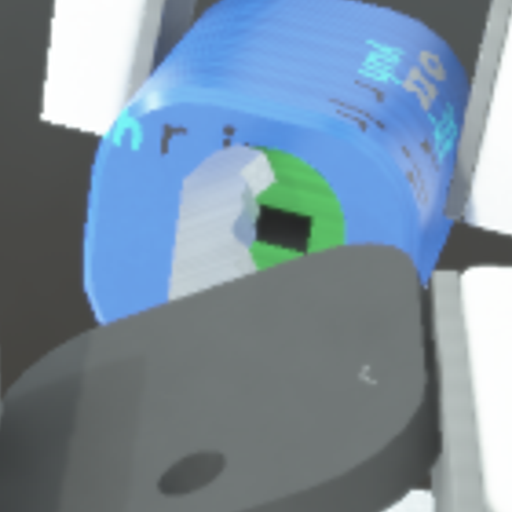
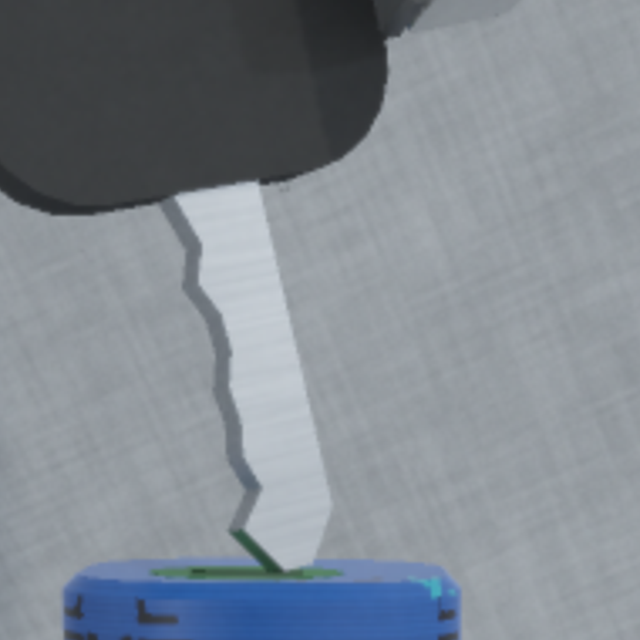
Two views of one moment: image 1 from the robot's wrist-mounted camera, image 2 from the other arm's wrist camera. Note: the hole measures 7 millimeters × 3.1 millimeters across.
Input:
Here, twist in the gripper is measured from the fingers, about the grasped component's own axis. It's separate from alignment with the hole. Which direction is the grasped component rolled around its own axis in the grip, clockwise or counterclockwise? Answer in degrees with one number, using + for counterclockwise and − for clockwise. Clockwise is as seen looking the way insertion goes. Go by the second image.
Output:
22

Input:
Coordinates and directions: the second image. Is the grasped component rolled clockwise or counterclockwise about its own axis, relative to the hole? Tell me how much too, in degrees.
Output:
Counterclockwise, 30°

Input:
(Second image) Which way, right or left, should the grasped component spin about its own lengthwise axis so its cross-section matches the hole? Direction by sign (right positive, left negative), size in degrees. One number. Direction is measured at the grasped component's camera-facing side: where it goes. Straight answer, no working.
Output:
-30

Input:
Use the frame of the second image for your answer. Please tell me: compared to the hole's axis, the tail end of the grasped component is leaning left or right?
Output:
Left

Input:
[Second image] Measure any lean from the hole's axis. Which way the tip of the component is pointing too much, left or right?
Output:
It points too much to the right.

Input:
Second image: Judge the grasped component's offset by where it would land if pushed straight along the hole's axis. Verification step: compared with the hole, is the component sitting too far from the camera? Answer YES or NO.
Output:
NO

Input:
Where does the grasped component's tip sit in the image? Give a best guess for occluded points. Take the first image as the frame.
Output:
(231, 162)

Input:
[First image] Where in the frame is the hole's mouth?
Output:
(264, 223)

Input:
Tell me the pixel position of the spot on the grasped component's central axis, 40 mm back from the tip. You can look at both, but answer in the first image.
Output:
(206, 457)

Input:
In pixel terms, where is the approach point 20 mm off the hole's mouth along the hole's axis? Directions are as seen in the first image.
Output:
(186, 349)

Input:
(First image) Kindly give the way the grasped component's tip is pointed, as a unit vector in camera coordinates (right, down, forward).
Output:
[-0.04, -0.47, 0.88]

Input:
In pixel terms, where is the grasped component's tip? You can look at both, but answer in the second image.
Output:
(290, 567)

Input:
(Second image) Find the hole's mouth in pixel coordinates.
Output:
(246, 572)

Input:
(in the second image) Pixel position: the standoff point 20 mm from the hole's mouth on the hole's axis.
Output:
(245, 242)

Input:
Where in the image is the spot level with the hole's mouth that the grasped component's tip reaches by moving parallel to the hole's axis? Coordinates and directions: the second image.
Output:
(290, 578)

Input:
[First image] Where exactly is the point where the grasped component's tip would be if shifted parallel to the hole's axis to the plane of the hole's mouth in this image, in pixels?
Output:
(234, 158)

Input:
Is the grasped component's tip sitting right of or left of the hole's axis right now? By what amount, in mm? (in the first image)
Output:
Left, 2.1 mm

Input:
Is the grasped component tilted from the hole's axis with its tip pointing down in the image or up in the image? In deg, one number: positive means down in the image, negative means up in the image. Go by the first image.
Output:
-1
